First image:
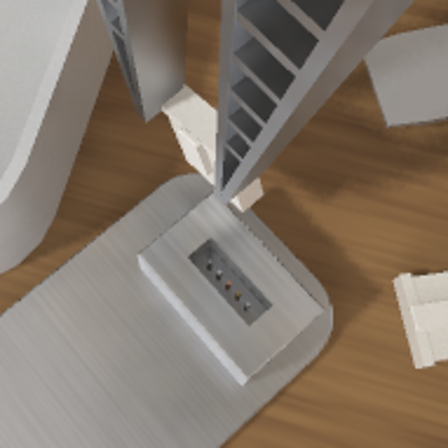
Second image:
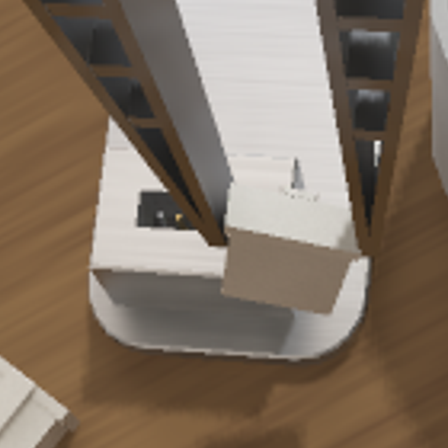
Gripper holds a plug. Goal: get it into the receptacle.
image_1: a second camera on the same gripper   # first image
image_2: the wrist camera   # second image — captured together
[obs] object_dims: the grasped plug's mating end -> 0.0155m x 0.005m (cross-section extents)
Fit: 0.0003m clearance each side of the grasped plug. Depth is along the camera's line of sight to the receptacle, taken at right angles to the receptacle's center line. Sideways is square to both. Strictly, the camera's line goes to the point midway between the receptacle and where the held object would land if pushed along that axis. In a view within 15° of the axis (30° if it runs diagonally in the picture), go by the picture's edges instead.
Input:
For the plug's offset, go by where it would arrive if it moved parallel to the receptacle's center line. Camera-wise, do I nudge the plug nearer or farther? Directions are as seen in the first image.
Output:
nearer

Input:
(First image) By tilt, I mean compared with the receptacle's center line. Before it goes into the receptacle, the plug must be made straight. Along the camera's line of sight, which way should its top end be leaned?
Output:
Toward the camera

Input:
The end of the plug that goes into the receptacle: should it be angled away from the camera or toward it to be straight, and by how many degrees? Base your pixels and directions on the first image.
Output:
Away from the camera, 8°

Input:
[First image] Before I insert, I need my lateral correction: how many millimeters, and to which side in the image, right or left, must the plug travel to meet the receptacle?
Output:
4.4 mm, right

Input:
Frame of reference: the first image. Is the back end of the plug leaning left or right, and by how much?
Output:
Left, 14°
